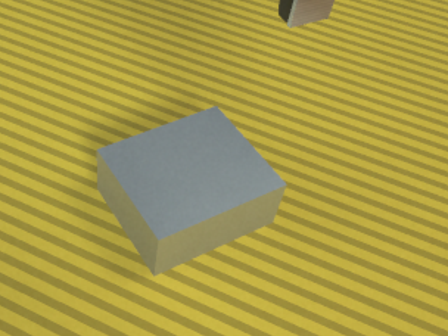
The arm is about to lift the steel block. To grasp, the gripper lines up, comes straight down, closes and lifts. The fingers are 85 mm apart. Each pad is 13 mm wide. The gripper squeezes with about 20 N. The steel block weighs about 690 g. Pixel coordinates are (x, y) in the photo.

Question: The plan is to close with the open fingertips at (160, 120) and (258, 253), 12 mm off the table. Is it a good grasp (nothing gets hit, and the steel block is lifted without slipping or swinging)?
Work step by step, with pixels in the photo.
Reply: Way in: clear.
The fingers overlap it by 15 mm from their tips.
Width at the pads: 53 mm
Once gripped, the pads press on it head-on.
Weight: about 690 g
Center of mass: (186, 186), 10 mm horizontally from the middle of where it's gripped
The pads can hold that.
Answer: Yes
